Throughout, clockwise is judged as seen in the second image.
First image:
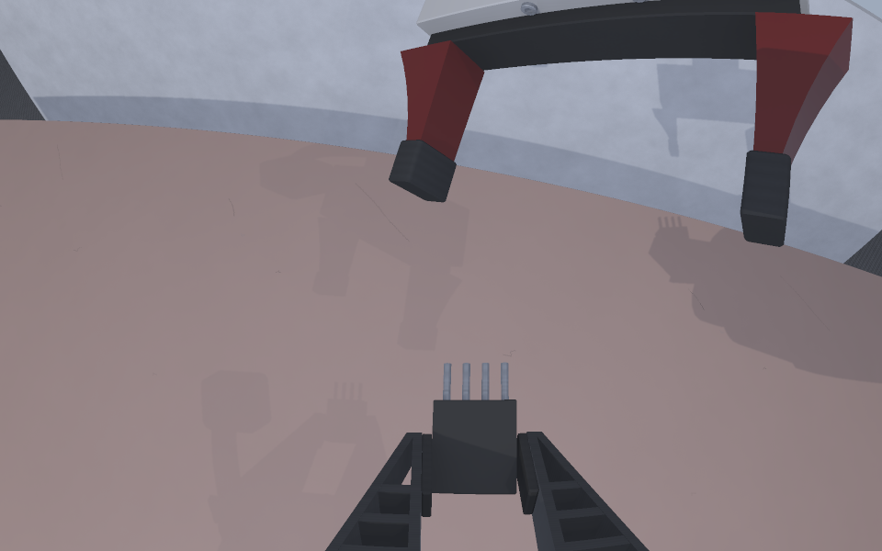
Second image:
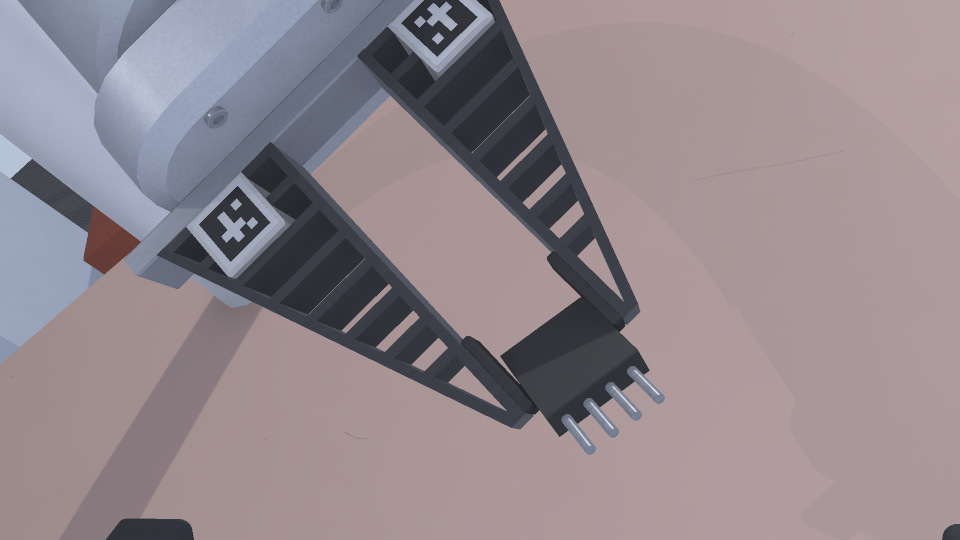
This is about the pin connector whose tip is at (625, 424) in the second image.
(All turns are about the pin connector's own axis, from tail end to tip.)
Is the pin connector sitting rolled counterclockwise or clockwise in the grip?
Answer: Clockwise
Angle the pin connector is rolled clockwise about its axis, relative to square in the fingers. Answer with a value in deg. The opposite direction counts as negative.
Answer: +9
